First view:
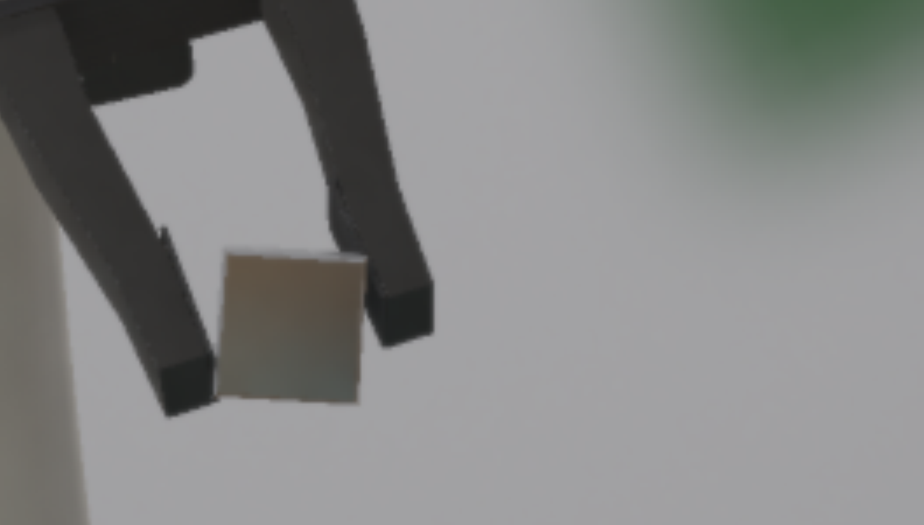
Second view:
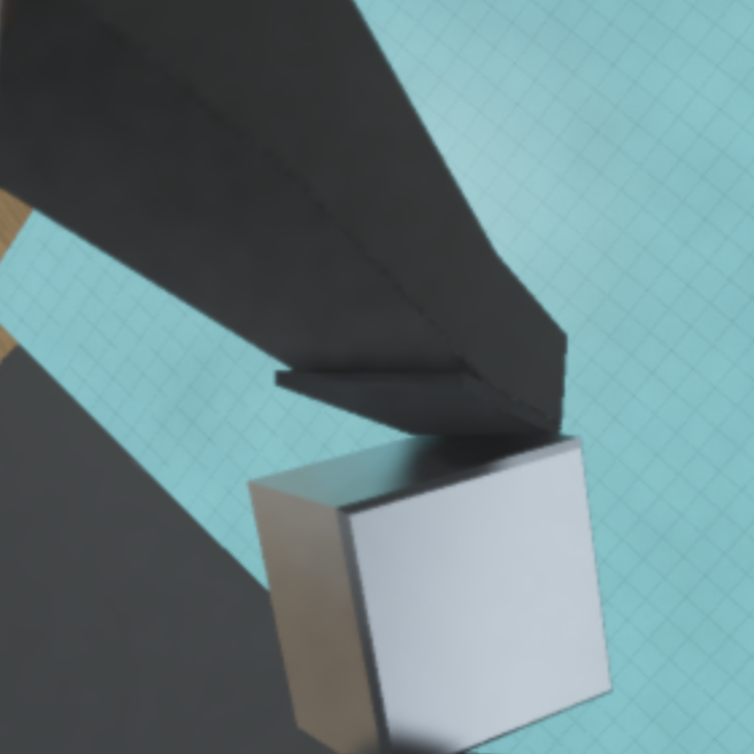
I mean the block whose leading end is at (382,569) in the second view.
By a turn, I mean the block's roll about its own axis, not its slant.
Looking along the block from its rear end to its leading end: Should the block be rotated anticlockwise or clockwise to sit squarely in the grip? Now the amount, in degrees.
Clockwise, 19.9 deg

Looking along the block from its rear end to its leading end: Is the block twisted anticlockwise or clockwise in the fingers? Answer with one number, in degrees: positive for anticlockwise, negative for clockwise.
19.9

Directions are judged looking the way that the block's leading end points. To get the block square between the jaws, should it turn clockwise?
Yes

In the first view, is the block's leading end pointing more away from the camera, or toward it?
Toward
